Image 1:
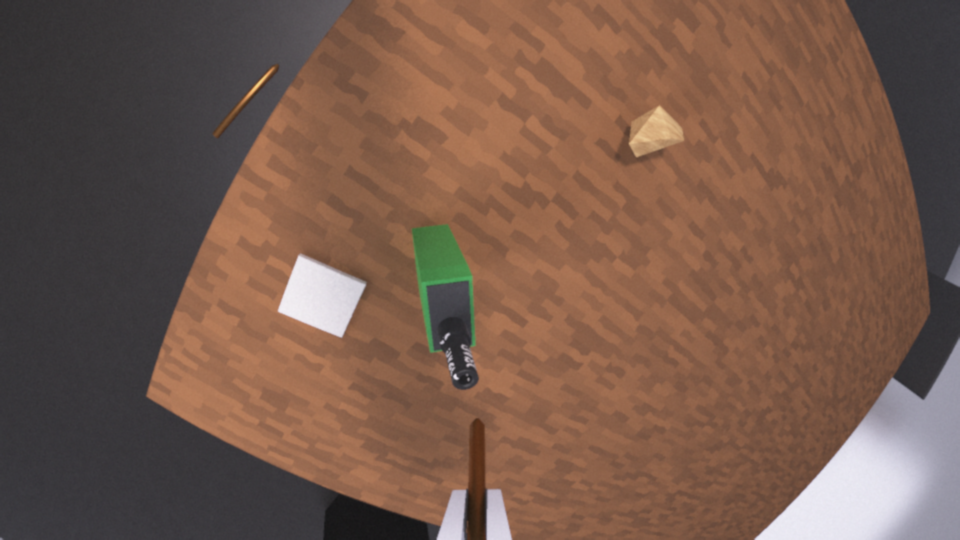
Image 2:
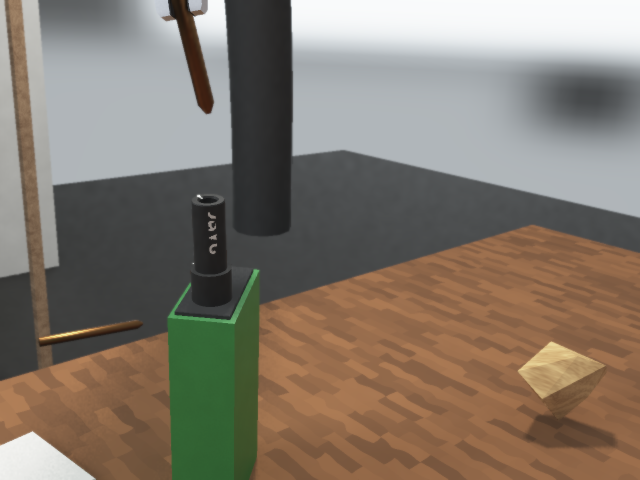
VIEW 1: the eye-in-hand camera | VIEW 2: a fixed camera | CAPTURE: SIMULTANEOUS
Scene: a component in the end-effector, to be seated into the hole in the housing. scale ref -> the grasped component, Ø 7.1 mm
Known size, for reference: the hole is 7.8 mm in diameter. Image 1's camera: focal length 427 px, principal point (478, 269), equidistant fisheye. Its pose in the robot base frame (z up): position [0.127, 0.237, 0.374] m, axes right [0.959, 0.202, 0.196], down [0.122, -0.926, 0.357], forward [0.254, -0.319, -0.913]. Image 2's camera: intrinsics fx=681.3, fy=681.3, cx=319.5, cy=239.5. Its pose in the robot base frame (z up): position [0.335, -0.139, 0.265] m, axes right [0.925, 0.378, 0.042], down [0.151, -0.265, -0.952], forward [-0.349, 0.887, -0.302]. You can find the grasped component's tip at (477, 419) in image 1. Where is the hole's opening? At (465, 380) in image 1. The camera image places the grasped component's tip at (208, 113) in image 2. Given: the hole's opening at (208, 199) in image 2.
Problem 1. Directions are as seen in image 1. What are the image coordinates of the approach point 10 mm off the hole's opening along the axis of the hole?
(469, 393)

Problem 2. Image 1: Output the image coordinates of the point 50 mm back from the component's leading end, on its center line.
(476, 514)

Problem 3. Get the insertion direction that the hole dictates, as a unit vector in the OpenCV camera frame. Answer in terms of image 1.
[-0.20, -0.46, 0.86]

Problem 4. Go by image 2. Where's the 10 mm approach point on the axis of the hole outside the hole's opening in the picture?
(207, 177)

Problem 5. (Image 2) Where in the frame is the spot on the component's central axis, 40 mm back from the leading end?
(184, 15)

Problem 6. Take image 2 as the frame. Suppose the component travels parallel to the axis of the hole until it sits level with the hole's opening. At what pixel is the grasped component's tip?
(211, 193)

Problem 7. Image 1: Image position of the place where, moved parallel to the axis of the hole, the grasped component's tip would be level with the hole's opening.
(463, 369)

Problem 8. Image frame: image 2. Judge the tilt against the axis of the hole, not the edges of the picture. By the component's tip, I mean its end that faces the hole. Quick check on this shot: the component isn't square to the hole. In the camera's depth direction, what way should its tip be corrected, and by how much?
Away from the camera, 3°

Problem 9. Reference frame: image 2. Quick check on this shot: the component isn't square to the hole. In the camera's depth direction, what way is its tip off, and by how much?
Toward the camera, 3°

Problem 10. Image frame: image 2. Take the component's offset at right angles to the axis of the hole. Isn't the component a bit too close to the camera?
No

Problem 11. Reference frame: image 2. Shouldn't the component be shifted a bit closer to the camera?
Yes

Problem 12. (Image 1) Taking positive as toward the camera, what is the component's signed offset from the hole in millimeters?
+7.9 mm

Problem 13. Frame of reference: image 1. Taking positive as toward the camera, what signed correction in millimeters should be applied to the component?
-7.9 mm
